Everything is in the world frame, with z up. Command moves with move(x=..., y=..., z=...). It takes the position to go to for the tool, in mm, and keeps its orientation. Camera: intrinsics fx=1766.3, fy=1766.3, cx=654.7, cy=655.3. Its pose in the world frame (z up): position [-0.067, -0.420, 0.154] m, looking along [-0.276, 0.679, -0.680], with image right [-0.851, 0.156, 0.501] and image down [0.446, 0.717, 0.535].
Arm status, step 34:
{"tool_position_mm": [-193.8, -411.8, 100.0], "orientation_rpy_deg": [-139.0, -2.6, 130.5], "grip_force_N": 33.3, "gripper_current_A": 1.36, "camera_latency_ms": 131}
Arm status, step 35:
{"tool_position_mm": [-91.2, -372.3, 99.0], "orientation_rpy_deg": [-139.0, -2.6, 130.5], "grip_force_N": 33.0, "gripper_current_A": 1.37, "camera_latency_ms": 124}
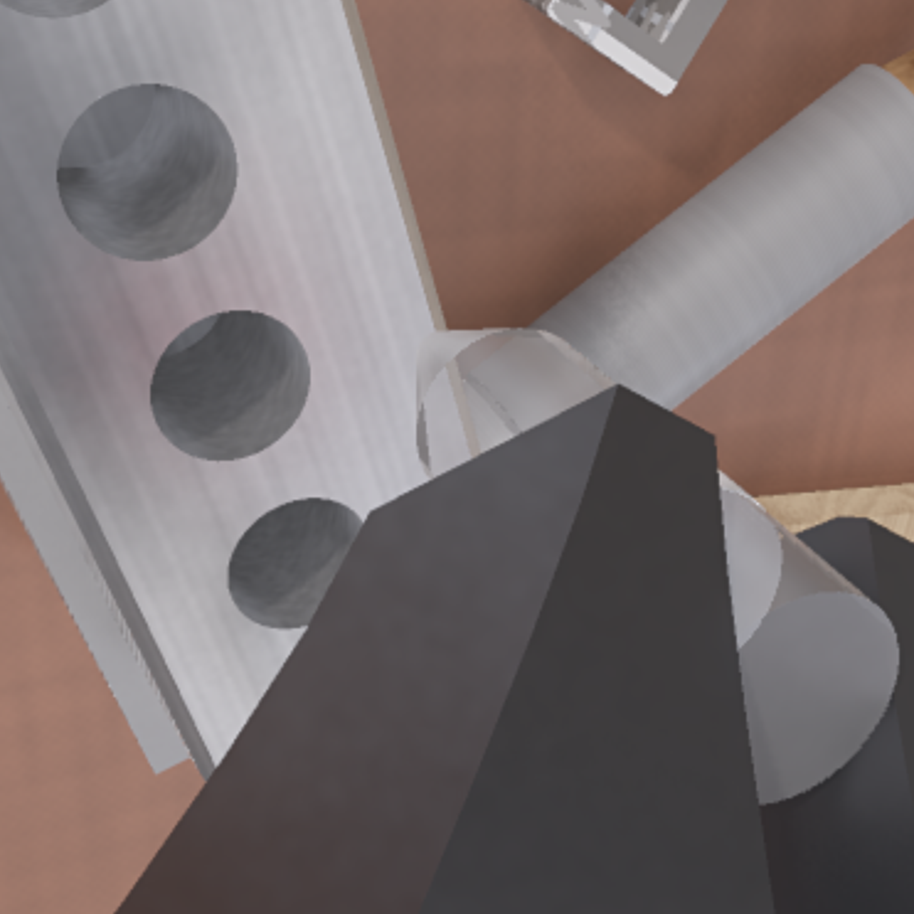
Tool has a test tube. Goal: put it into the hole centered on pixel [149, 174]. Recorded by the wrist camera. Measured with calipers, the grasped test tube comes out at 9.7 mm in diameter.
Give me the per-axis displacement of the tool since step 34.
[102.6, 39.5, -1.0]
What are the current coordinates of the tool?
[-91.2, -372.3, 99.0]
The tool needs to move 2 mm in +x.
move(x=-89.2, y=-372.3, z=99.0)
